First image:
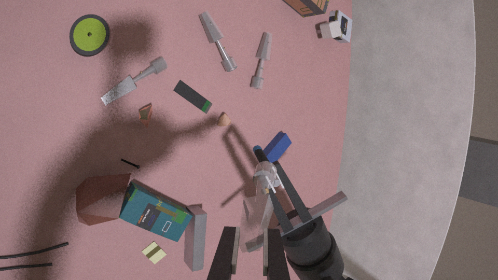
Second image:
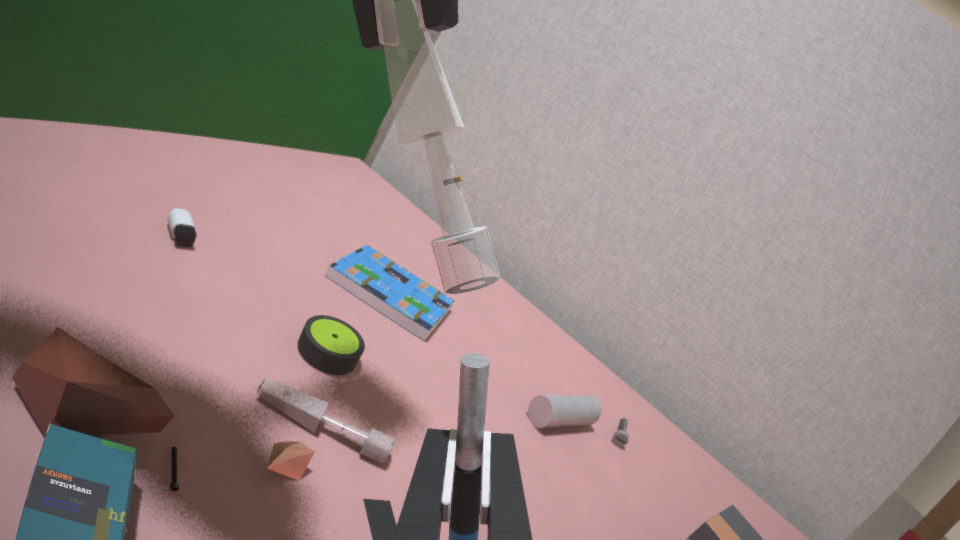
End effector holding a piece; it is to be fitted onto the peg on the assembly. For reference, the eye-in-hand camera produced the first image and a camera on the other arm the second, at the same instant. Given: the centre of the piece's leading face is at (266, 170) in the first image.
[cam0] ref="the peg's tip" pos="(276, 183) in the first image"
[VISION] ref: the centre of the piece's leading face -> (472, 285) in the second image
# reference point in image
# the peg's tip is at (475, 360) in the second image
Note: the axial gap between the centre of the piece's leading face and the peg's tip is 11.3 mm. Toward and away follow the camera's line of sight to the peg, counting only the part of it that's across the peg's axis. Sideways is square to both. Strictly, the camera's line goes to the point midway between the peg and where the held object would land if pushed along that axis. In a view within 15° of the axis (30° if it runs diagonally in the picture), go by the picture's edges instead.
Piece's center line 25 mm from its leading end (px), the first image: (262, 186)
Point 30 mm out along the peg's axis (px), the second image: (482, 253)
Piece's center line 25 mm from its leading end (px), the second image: (450, 204)
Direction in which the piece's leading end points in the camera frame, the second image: [0.25, 0.95, 0.16]
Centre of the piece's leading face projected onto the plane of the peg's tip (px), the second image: (470, 319)
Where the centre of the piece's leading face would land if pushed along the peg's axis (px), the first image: (262, 163)
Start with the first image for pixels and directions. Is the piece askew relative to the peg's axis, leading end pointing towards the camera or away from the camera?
Away
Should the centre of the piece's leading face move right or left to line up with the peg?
Right
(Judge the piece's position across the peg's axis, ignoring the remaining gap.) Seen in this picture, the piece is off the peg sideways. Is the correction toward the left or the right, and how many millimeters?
Toward the right, 2.1 mm
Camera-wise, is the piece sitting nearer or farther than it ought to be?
nearer
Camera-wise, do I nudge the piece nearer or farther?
farther
